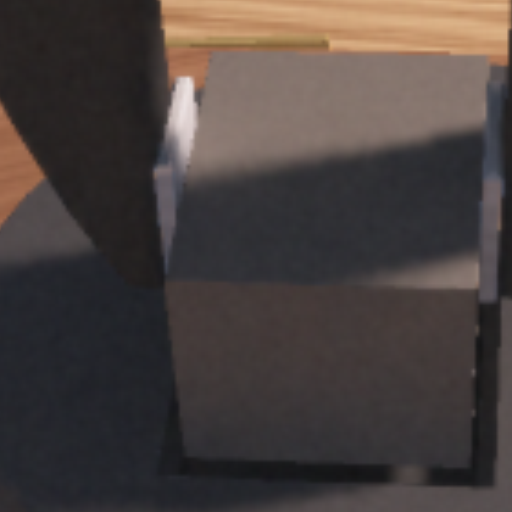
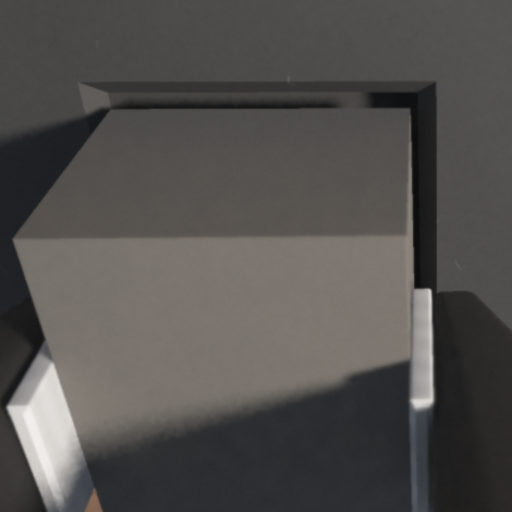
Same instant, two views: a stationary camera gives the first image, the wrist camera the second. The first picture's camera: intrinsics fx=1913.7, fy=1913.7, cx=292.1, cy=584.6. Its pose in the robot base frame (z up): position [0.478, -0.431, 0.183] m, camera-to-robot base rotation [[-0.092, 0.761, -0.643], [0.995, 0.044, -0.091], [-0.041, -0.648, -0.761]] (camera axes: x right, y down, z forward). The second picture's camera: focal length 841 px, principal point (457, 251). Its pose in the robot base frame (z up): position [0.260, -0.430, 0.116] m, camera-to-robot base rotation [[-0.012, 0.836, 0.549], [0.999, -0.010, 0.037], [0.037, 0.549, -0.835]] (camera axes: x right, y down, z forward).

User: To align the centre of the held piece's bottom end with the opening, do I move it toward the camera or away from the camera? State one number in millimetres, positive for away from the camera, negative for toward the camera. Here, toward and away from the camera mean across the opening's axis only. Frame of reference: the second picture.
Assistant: -0.1
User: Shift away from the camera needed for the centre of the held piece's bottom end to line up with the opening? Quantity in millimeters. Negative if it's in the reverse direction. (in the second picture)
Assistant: -0.1
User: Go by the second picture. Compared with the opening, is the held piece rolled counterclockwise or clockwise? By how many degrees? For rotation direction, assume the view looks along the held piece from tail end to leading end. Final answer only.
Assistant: 0 degrees
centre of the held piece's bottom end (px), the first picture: (340, 340)
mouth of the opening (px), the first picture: (340, 341)
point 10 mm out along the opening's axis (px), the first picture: (338, 273)
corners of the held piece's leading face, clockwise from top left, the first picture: (226, 227), (480, 234), (470, 468), (185, 458)
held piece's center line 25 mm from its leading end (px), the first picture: (335, 162)
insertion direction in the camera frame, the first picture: [0.04, 0.65, 0.76]
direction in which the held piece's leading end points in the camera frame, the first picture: [0.04, 0.65, 0.76]
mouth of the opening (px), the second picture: (280, 262)
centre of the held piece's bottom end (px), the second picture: (281, 263)
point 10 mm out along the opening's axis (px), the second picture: (267, 314)
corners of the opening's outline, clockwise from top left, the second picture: (101, 100), (417, 99), (421, 389), (170, 393)
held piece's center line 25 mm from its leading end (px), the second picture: (243, 415)
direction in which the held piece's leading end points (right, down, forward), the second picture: [-0.04, -0.55, 0.83]
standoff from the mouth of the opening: 0.2 mm
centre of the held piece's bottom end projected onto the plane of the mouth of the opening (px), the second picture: (281, 262)
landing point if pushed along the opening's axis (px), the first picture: (340, 341)
